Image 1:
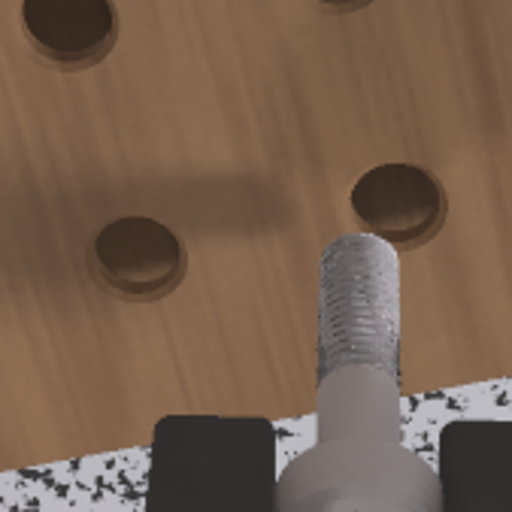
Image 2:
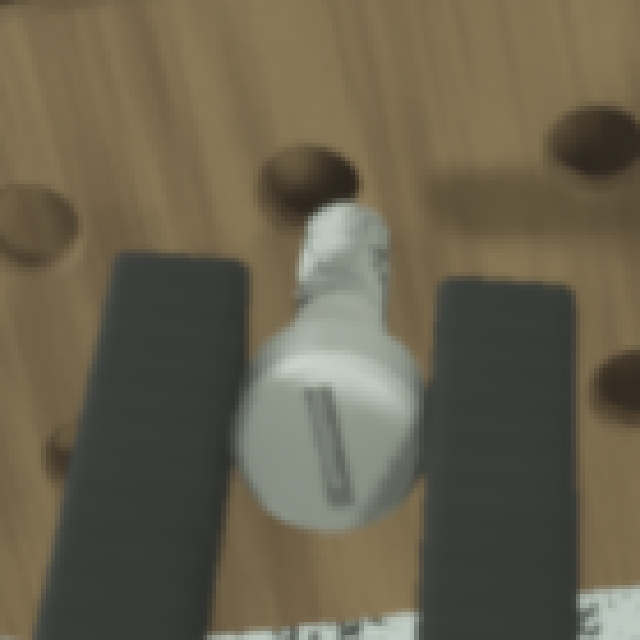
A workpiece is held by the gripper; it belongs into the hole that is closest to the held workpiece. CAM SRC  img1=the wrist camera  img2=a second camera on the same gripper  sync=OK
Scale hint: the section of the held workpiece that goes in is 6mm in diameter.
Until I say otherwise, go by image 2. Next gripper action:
Swing the workpiece's tail end 10° away from the camera, pivoting on its tip. Move the workpiece 2.8 mm left and 0.9 mm away from the camera. Then push it straight in.
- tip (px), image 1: (359, 261)
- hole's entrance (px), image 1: (395, 206)
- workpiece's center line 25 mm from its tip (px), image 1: (358, 497)
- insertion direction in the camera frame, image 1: [0.05, -0.50, 0.86]
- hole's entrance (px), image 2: (312, 192)
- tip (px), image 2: (347, 241)
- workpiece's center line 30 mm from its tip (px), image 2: (330, 445)
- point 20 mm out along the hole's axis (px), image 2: (292, 357)
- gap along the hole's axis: 7.2 mm
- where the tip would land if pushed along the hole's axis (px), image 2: (353, 186)
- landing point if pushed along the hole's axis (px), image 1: (357, 215)
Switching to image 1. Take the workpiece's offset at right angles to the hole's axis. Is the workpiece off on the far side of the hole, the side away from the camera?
Yes
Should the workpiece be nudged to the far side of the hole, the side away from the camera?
No
